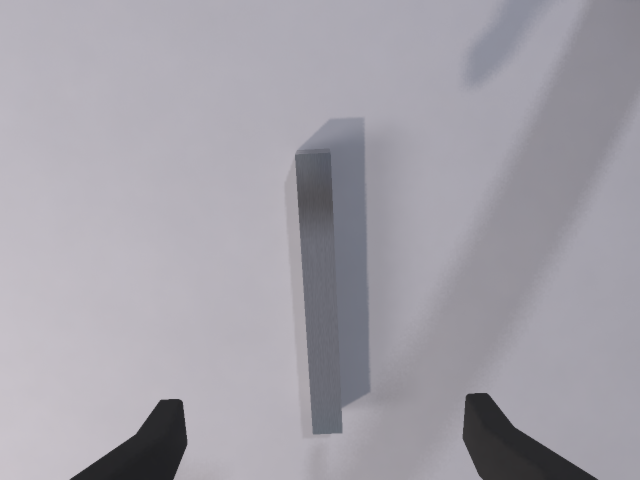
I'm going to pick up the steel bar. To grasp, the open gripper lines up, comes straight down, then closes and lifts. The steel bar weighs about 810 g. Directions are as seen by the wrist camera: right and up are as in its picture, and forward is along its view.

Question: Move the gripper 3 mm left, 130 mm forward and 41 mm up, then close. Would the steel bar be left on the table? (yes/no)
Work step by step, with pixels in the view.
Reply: Open fingertips: [242, 272] and [393, 269]
Their height above the table: 29 mm
Way in: clear.
Between the pads: nothing. They close 3 mm short of it.
Answer: yes

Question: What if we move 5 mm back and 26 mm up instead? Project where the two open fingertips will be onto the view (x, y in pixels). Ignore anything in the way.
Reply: [180, 347] and [469, 342]

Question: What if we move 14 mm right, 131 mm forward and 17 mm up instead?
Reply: [269, 310] and [420, 307]

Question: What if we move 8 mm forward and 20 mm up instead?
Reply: [192, 357] and [456, 352]

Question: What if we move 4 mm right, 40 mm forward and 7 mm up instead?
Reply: [223, 369] and [444, 365]
